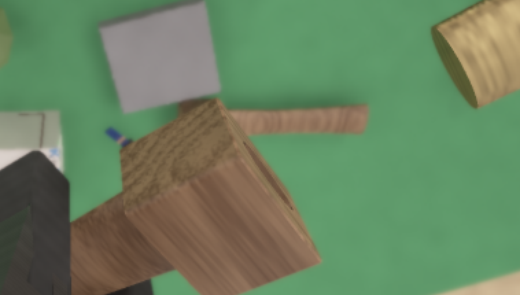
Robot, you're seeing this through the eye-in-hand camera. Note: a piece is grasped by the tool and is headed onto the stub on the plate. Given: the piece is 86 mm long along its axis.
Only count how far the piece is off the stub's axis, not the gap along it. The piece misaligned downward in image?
Yes
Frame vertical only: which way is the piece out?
Toward the bottom
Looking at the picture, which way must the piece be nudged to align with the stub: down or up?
Up
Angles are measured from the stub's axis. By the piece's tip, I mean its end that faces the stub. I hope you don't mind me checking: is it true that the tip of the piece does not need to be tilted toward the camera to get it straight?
Yes
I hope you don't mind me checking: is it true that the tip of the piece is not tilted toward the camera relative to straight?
No
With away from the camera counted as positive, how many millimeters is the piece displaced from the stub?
2.8 mm
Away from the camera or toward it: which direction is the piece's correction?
Toward the camera.
